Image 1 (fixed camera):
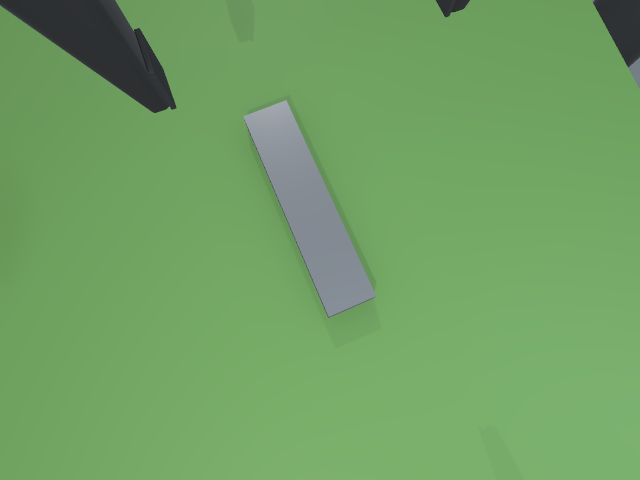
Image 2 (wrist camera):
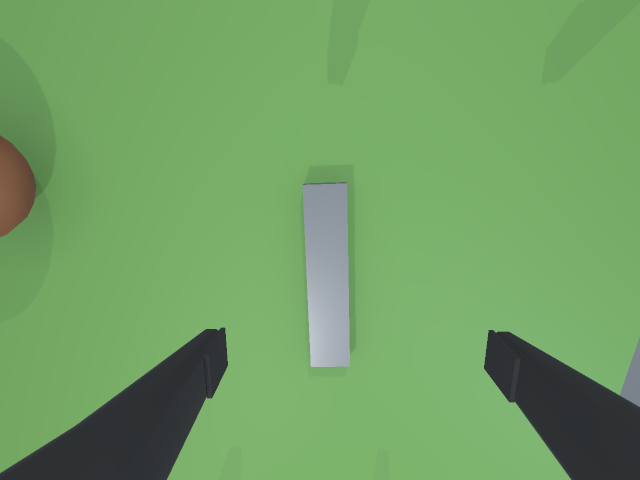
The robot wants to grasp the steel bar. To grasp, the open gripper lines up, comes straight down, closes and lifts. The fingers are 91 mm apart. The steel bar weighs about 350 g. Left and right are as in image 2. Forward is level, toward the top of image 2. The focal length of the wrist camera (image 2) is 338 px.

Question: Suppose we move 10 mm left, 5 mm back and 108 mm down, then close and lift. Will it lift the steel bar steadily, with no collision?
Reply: Yes

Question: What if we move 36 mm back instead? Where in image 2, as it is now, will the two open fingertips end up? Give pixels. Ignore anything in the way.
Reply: [233, 431] and [474, 434]

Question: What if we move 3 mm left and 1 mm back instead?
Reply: [220, 348] and [478, 351]

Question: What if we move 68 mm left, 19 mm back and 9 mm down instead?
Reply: [67, 375] and [294, 377]

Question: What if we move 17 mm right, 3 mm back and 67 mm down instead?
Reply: [294, 286] and [461, 287]
